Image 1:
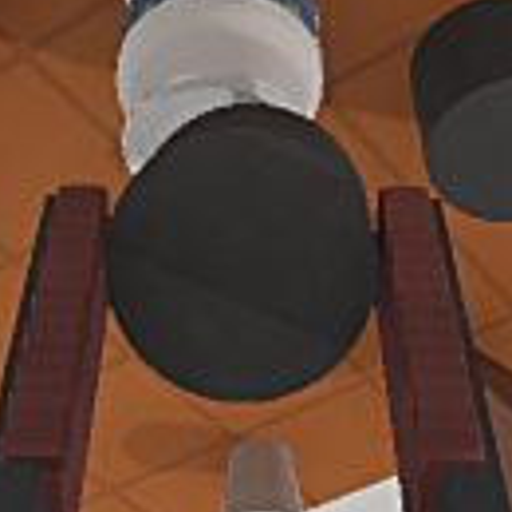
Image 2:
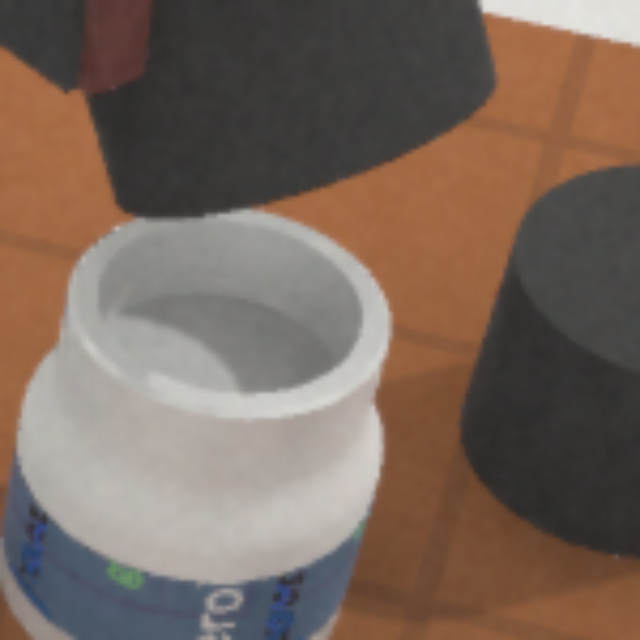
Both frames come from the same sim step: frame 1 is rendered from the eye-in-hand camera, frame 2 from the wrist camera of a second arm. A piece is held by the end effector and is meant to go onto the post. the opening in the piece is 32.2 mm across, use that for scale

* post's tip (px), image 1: x=217, y=148
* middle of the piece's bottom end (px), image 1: x=251, y=220
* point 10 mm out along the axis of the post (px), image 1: x=215, y=193
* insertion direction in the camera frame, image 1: [0.01, -0.56, 0.83]
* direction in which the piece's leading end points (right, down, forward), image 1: [0.08, -0.02, 1.00]
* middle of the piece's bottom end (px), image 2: x=303, y=142
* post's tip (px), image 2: x=229, y=304
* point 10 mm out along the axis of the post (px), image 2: x=248, y=219
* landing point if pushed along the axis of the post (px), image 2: x=270, y=281
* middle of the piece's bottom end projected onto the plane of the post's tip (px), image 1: x=251, y=146
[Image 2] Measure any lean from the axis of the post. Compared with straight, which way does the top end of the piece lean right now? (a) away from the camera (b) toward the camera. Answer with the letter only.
a
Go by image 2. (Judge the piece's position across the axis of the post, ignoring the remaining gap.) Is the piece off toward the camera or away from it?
away
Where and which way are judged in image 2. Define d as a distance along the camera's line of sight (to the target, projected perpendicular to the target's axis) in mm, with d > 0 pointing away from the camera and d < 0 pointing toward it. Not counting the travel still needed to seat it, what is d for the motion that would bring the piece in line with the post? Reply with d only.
-4
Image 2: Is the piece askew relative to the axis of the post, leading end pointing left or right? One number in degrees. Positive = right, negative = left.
27
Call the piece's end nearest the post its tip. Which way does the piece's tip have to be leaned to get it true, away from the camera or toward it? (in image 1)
Toward
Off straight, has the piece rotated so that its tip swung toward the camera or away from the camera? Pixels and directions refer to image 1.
Away from the camera
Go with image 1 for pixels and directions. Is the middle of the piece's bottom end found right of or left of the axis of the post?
right
